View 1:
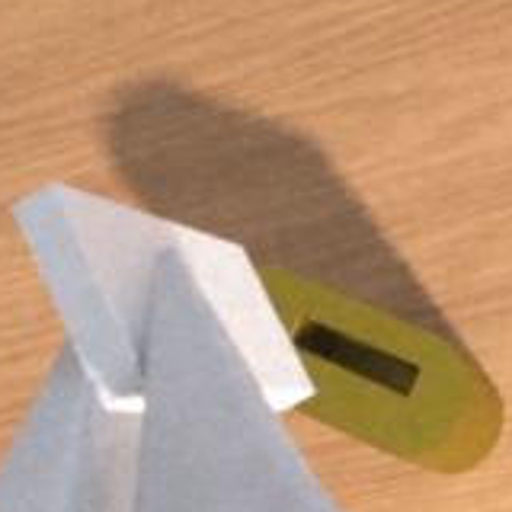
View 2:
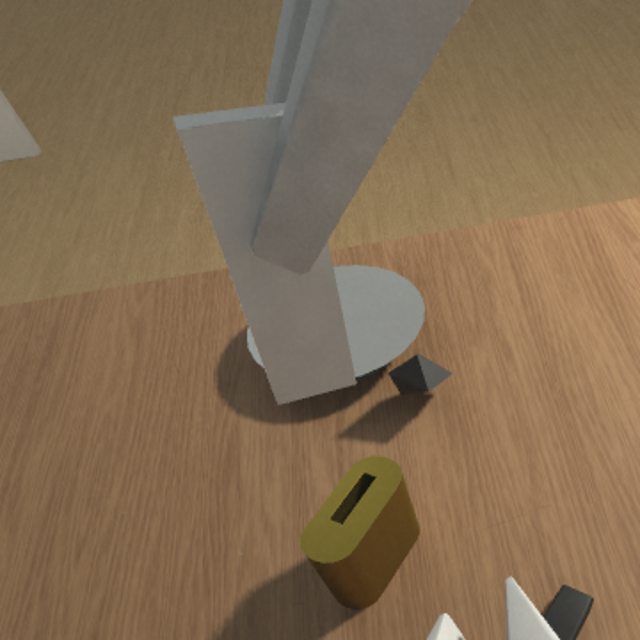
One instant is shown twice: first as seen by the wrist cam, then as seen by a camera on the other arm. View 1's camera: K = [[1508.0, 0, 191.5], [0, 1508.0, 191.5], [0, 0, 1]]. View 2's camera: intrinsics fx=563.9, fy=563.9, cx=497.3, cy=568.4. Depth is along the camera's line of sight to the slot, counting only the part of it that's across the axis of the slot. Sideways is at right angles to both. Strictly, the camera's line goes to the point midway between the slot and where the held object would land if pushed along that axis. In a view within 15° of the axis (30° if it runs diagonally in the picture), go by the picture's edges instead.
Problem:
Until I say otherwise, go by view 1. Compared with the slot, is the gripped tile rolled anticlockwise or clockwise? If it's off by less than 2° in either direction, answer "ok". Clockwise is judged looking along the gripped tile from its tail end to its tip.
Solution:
Clockwise
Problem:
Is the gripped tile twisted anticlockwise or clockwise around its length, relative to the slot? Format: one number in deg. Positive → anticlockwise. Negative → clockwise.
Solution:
-39
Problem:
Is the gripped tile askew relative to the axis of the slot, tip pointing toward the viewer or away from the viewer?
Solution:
Away
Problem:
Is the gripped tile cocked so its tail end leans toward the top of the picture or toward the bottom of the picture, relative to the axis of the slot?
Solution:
Down
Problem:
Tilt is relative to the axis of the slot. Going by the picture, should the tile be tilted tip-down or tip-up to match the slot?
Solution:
tip-down
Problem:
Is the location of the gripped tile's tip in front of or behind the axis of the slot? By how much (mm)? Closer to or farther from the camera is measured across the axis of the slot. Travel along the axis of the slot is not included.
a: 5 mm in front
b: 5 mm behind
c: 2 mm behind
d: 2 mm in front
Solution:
d
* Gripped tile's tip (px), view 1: (261, 327)
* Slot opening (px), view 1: (353, 354)
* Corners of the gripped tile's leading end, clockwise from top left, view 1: (210, 265), (242, 247), (315, 391), (281, 409)
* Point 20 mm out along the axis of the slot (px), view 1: (326, 338)
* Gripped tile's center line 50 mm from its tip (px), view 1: (153, 307)
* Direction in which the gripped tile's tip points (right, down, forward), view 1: [0.32, 0.14, 0.94]
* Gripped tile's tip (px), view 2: (315, 388)
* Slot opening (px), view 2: (353, 497)
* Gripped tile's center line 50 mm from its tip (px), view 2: (272, 234)
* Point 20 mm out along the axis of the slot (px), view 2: (338, 466)
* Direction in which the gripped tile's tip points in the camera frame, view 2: [-0.06, 0.51, 0.86]
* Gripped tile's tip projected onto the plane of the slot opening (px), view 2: (363, 497)
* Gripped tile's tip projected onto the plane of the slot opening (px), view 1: (354, 377)
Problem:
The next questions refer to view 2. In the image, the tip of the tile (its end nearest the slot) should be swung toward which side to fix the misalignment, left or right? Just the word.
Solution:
right
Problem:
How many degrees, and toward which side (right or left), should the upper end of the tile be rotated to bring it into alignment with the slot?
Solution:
7° to the left
